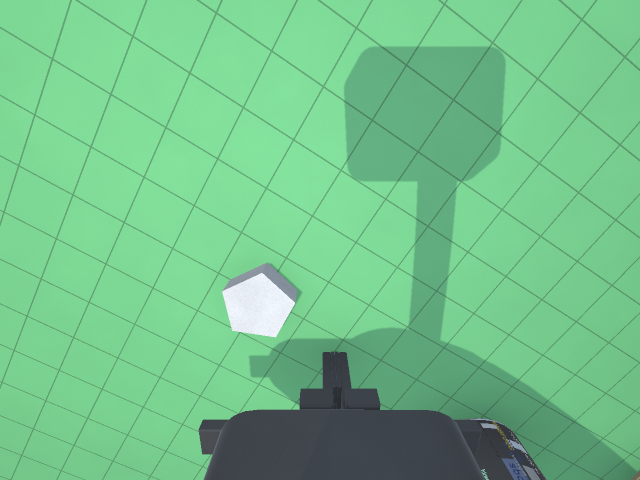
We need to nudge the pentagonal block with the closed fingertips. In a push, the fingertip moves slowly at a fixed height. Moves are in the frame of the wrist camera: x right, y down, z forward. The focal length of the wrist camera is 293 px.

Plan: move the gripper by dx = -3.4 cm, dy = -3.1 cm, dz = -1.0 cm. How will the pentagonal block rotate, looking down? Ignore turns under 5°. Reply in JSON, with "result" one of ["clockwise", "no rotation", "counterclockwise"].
{"result": "no rotation"}

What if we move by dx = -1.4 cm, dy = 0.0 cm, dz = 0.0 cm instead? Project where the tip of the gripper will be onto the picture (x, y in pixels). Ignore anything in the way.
(310, 363)

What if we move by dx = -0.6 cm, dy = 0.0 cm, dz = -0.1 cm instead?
(324, 364)

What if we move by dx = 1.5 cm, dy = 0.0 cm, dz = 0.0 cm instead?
(359, 363)

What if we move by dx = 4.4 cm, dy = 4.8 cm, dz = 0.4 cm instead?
(405, 437)
